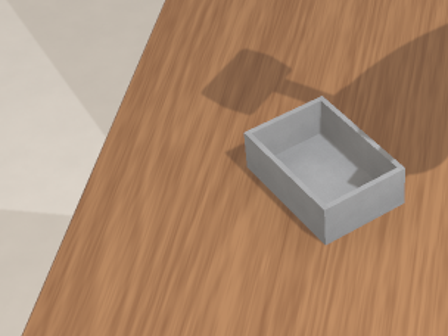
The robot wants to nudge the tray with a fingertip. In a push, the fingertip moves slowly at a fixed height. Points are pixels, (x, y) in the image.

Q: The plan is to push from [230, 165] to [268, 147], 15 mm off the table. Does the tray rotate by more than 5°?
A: Yes.
